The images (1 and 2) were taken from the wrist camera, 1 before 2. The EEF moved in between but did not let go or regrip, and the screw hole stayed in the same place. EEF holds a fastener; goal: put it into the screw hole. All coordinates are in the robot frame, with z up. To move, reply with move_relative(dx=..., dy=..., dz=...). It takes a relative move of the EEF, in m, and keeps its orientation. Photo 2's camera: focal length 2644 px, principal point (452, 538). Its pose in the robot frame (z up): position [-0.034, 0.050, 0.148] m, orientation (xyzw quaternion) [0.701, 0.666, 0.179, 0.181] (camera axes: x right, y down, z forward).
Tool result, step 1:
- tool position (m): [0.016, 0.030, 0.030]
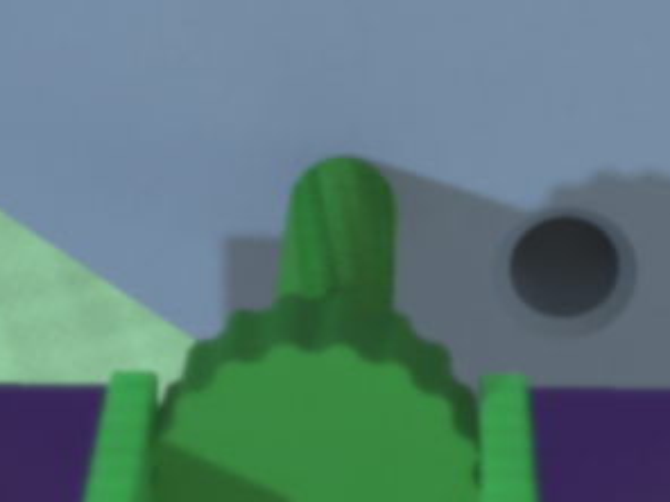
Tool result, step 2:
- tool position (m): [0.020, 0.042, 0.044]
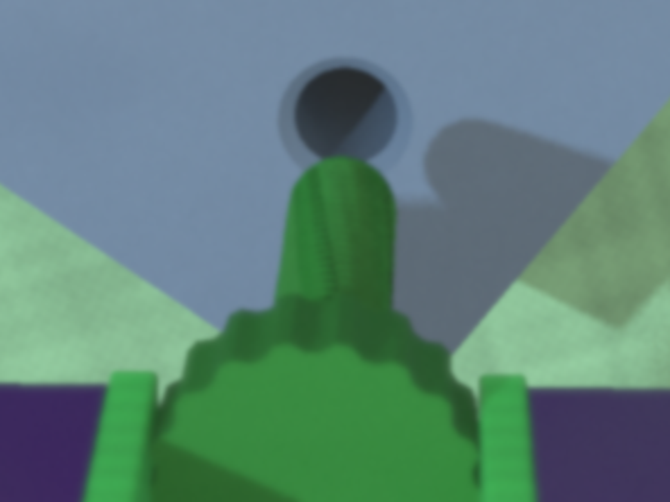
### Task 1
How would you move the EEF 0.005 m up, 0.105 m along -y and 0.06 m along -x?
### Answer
move_relative(dx=-0.060, dy=-0.105, dz=0.005)
